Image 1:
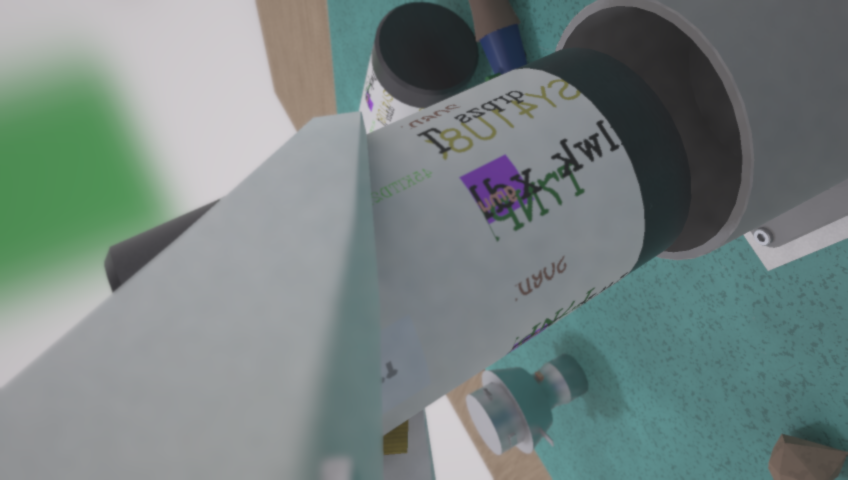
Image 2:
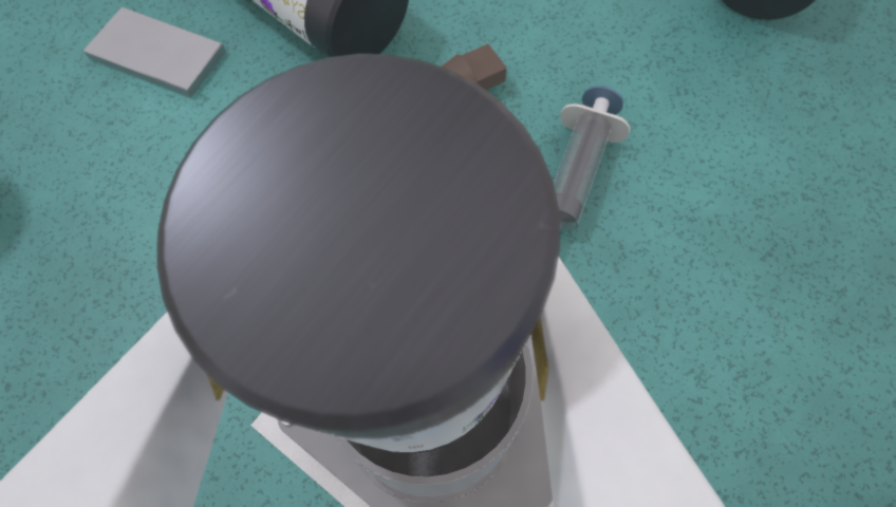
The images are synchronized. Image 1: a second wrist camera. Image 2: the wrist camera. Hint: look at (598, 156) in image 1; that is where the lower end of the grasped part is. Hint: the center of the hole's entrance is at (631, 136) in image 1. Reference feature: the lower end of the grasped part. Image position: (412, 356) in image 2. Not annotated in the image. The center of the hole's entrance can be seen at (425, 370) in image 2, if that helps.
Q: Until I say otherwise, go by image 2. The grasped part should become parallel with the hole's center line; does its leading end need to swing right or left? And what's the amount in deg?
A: left, 0.8°

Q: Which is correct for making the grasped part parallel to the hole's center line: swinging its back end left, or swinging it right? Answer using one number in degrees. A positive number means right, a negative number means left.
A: +0.8

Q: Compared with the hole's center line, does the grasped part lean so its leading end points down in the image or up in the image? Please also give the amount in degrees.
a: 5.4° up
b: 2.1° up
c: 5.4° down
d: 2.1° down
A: a

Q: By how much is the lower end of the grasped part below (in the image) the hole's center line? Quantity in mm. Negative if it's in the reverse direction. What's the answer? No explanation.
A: -2.7

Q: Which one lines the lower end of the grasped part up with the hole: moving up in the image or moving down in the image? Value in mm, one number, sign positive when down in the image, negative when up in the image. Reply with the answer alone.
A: +2.7
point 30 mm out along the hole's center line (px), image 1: (539, 176)
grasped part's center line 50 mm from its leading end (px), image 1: (448, 238)
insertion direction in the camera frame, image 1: [0.87, -0.39, 0.30]
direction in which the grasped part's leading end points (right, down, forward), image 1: [0.82, -0.44, 0.36]
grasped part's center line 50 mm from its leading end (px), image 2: (398, 321)
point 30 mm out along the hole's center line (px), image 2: (421, 345)
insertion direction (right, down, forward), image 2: [0.00, 0.42, 0.91]
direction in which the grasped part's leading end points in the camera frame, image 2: [0.02, 0.33, 0.94]
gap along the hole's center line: 8.6 mm
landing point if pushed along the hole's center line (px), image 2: (414, 362)
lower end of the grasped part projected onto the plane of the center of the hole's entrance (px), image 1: (623, 145)

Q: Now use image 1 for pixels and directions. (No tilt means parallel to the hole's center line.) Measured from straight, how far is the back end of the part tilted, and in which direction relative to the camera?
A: 3.8°, toward the camera

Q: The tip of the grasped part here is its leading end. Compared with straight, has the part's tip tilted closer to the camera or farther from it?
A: Farther from the camera.

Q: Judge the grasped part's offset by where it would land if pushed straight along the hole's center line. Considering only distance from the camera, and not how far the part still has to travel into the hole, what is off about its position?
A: It is too far from the camera

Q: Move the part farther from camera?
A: No
